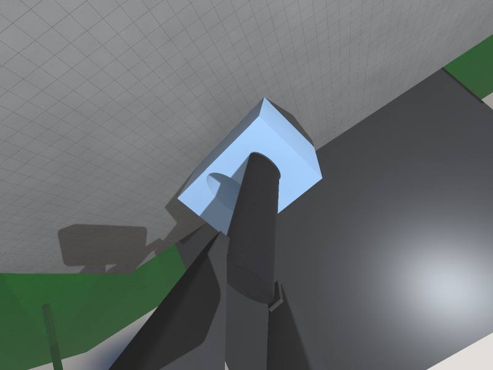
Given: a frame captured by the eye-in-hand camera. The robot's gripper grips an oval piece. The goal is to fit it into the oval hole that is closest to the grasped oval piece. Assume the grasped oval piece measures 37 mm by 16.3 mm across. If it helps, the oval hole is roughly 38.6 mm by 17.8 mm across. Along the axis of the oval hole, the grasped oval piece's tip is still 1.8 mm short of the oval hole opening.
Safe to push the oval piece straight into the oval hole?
Yes. It's lined up and straight, so slide it straight in.
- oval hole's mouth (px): x=265, y=166
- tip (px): x=264, y=167
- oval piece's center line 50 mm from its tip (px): x=260, y=193
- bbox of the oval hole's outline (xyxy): [249, 151, 280, 180]
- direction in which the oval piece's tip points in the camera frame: [0.10, -0.46, 0.88]
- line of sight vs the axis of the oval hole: 24 degrees
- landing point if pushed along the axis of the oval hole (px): x=264, y=166
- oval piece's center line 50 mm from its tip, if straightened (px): x=260, y=192
